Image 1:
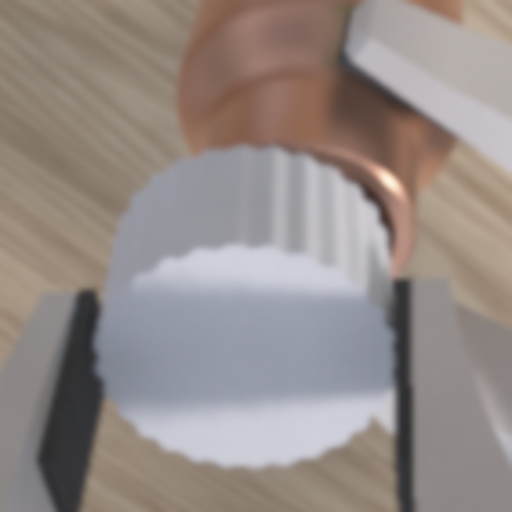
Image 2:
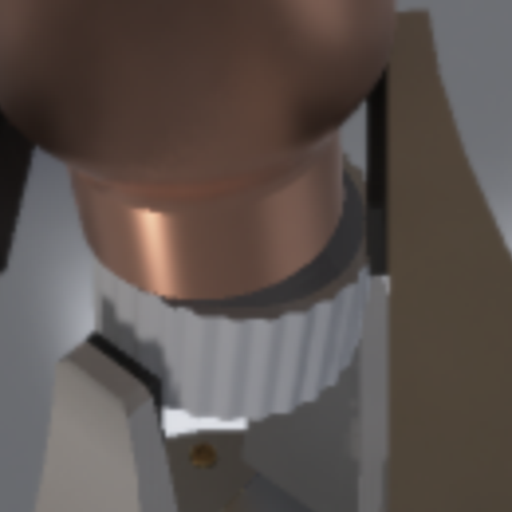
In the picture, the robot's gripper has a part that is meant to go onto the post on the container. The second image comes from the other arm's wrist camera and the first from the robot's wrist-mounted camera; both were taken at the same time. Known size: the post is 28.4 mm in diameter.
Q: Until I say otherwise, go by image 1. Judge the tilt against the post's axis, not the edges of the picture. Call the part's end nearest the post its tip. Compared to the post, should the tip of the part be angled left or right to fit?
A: Right.

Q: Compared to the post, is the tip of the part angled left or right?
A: Left.

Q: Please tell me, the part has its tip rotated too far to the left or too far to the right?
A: Too far to the left.

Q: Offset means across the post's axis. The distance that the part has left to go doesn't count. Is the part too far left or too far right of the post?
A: left

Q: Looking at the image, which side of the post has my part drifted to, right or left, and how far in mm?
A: Left, 5.6 mm

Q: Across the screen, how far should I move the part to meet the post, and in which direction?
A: 5.6 mm to the right

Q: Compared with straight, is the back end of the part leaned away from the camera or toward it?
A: Toward the camera
